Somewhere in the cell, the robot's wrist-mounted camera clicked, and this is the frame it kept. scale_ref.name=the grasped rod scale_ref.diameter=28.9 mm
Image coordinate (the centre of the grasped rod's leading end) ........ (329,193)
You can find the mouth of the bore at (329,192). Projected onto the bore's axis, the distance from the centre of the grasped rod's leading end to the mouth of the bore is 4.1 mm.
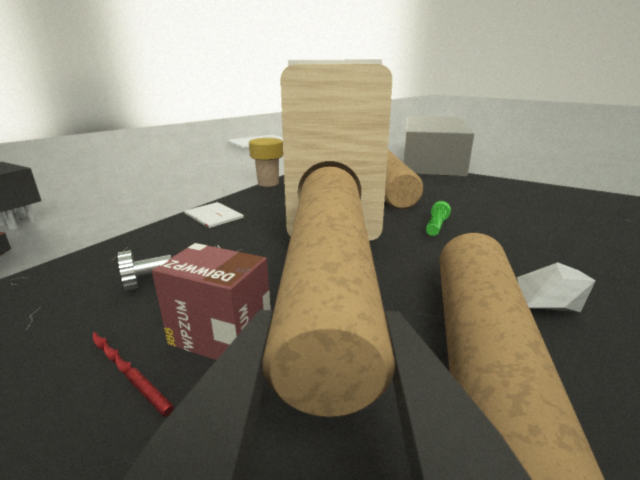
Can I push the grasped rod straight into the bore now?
Yes. It's lined up and straight, so slide it straight in.
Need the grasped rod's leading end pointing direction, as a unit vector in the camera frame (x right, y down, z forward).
[0.02, -0.42, 0.91]
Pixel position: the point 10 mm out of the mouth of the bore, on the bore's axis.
(329,198)
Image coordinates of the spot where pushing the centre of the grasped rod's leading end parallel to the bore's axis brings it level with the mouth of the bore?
(329,191)
